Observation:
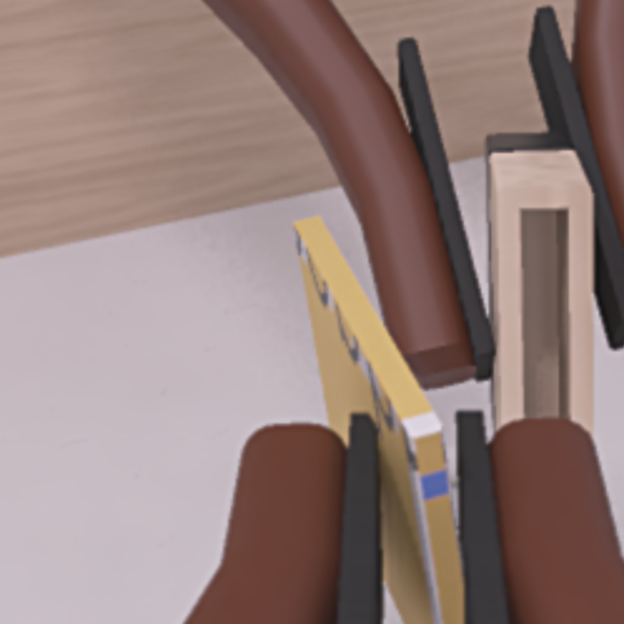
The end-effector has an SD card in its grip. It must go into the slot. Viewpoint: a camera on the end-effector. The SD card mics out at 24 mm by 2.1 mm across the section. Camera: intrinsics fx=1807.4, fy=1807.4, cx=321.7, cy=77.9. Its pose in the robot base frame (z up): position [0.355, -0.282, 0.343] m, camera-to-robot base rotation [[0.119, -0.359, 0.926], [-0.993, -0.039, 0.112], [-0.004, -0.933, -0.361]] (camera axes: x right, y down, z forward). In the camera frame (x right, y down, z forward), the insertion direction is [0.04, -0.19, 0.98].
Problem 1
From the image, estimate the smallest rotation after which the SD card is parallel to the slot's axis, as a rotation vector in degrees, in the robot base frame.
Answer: [-4, 9, -16]
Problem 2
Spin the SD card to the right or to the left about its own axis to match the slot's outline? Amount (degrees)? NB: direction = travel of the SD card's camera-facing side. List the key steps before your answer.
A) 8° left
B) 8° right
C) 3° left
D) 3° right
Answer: Across its leading end, its midline runs from x=315, y=355 to x=341, y=348
Matched to the slot, that would run from x=315, y=353 to x=341, y=350
So it's rolled about 8° to the left
Final answer: B
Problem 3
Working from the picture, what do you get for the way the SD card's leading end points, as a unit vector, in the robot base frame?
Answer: [0.94, 0.35, -0.02]
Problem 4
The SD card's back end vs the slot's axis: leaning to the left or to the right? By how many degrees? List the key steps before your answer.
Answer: Leading end at x=328, y=351
30 mm back along its center line: x=441, y=572
If it were straight, that would be at x=311, y=511
The difference has a component of 123.4 px to the right
At about 15.71 px/mm, that's 123.4 / 15.71 = 7.9 mm
Its back end leans asin(7.9 / 30) = 15° that way, so its leading end points to the left
Final answer: 15° right
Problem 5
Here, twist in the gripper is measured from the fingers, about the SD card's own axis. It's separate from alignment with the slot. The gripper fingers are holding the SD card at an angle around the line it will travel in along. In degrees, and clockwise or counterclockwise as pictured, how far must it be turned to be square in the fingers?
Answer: 6 degrees, clockwise
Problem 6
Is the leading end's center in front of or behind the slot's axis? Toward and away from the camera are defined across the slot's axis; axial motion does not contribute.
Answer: in front
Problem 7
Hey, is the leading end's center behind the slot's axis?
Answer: no
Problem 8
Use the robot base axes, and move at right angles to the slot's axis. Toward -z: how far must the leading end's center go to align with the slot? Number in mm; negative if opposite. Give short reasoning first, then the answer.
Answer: Move to the right ≈ 18.4 mm, along [0.09, -0.99, 0.09]
Move away from the viewer ≈ 8.2 mm, along [-0.17, -0.10, -0.98]
z: 18.4 × 0.09 + 8.2 × -0.98 = -6.4 mm
Final answer: 6.4
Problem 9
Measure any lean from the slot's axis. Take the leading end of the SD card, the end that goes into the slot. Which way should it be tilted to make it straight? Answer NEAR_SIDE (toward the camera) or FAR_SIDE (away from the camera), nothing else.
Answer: FAR_SIDE
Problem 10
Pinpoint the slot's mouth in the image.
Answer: x=546, y=349
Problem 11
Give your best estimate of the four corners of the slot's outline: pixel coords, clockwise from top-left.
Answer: x=521, y=210, x=568, y=209, x=571, y=484, x=525, y=485
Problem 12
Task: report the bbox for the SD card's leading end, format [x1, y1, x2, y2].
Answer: [292, 214, 362, 481]
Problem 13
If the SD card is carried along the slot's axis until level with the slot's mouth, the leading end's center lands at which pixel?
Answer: x=336, y=276
